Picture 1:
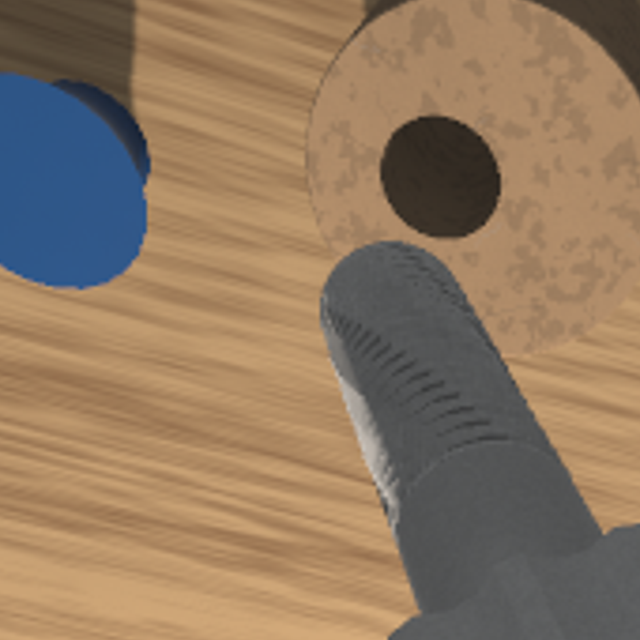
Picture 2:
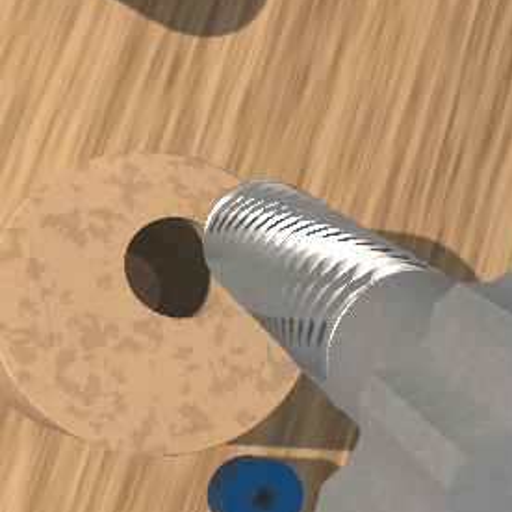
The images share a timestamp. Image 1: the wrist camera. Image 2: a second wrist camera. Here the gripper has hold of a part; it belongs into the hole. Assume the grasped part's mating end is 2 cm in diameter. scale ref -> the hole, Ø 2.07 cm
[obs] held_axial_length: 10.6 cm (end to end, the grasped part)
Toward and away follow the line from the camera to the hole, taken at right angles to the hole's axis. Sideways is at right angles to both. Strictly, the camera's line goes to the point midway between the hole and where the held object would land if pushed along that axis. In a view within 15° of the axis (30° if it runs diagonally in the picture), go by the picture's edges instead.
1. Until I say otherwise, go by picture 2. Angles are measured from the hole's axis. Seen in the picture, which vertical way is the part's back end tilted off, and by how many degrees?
Down, 20°
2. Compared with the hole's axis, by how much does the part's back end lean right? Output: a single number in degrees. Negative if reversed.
-1
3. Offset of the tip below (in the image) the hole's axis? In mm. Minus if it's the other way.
0
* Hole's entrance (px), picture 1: (440, 179)
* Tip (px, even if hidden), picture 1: (391, 310)
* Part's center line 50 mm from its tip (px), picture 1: (478, 499)
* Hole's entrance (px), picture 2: (179, 267)
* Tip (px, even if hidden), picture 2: (265, 240)
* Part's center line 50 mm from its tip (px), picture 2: (390, 339)
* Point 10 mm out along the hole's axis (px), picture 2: (192, 263)
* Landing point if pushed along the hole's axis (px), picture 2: (180, 269)
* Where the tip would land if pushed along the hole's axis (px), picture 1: (441, 178)
